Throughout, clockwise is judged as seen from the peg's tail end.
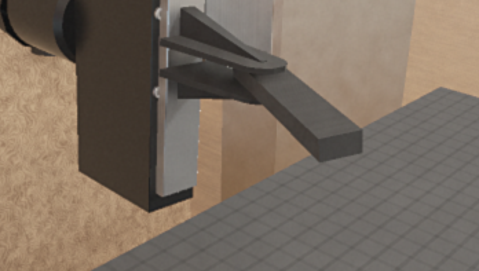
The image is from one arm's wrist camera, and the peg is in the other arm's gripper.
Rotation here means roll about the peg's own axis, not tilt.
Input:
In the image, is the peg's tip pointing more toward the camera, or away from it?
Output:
toward
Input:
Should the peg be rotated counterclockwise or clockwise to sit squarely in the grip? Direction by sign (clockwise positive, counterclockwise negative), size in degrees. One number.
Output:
-8.8
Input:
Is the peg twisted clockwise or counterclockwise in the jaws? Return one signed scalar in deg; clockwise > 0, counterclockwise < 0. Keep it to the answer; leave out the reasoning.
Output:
8.8
